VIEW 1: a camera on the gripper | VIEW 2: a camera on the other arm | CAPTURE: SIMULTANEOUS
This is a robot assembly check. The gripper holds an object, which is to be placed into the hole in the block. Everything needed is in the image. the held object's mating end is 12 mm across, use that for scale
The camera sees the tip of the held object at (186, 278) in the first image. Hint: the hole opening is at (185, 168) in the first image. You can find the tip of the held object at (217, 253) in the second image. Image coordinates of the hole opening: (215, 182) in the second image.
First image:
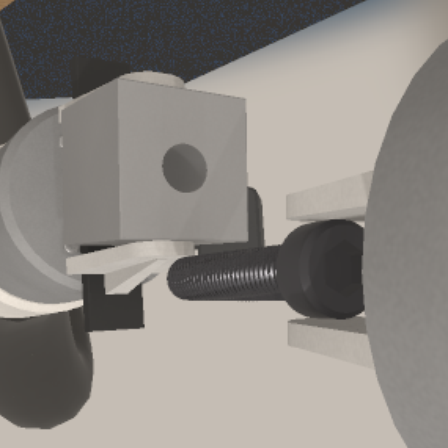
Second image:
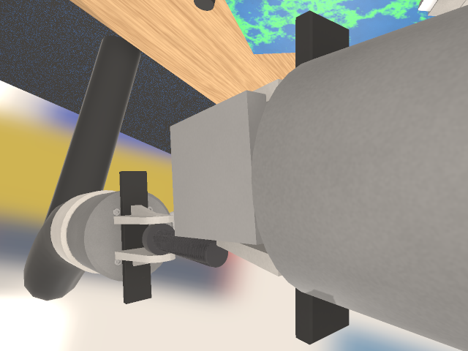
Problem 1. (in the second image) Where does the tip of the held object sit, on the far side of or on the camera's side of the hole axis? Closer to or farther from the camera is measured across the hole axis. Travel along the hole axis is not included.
Far side
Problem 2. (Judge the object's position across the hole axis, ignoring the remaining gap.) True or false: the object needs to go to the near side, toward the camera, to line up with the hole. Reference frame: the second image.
True
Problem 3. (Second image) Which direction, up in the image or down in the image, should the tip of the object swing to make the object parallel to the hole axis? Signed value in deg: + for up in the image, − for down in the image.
2
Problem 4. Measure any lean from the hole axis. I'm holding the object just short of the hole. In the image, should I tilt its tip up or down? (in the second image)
Up
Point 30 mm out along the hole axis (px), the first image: (241, 153)
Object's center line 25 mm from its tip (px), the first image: (228, 276)
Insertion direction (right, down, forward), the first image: [-0.61, -0.01, 0.79]
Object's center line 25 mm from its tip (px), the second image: (191, 247)
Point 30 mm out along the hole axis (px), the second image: (181, 187)
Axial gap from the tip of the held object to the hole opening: 5.1 mm
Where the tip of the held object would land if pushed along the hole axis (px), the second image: (224, 255)
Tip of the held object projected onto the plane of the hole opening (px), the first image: (178, 278)
